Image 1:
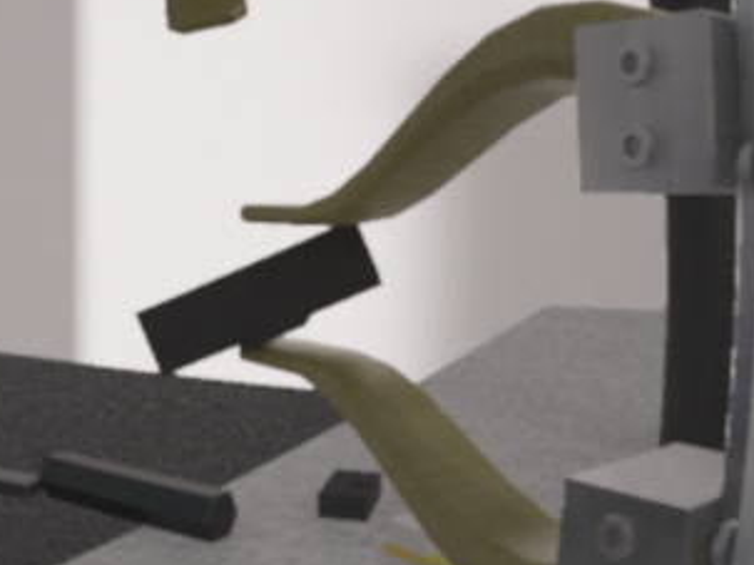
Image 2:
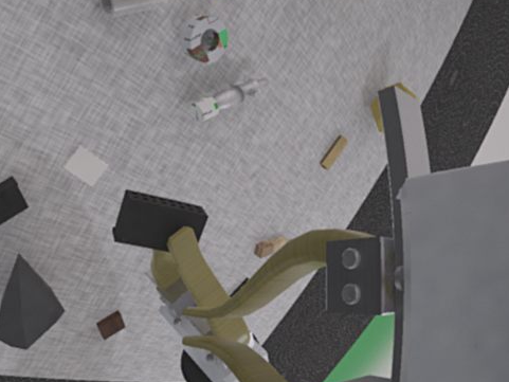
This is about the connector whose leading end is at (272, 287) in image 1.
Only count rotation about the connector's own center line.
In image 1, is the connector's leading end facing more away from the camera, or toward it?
Away
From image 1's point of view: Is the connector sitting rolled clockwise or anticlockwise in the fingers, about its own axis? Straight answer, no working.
Anticlockwise
